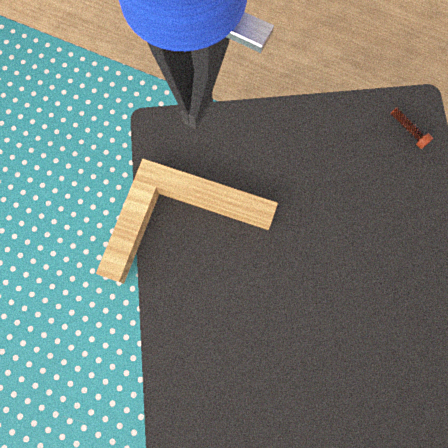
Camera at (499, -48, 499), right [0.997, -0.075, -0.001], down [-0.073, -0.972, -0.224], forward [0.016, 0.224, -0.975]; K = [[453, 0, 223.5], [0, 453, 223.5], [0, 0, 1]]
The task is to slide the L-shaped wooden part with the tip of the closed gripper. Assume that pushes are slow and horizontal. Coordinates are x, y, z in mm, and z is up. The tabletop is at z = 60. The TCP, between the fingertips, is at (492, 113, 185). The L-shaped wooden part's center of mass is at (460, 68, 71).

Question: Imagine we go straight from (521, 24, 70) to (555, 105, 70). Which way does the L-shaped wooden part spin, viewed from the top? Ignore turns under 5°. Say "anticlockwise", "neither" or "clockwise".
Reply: anticlockwise

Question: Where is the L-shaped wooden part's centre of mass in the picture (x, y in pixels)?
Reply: (174, 209)
